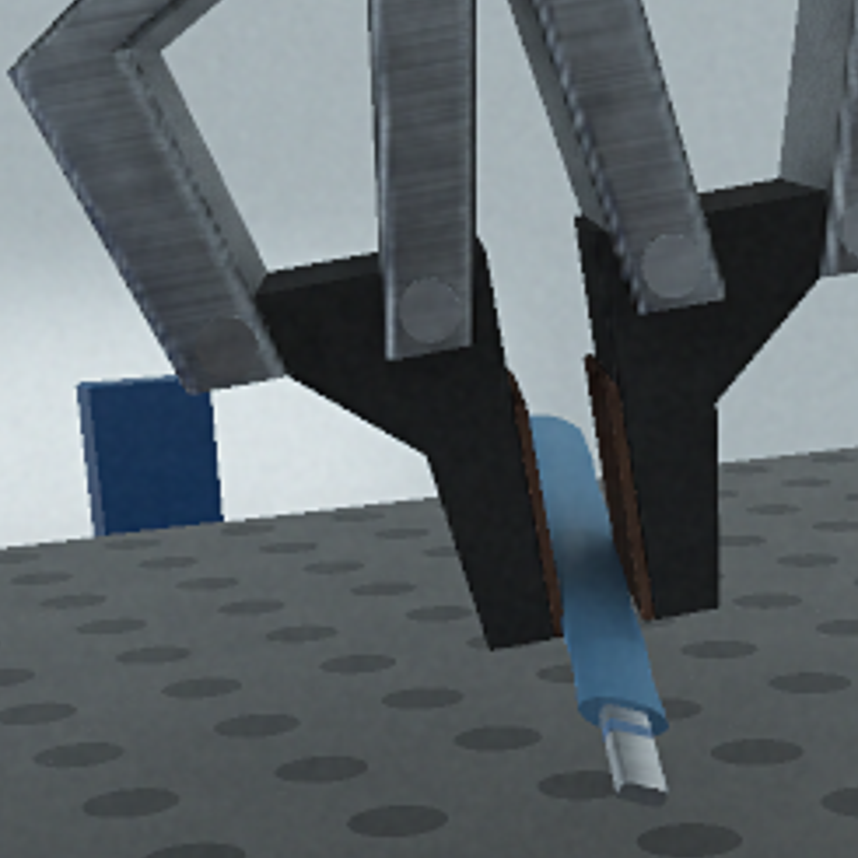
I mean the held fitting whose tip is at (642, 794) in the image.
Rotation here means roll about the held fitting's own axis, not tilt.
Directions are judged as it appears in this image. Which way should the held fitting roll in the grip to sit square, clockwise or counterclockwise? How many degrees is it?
26.2° counterclockwise
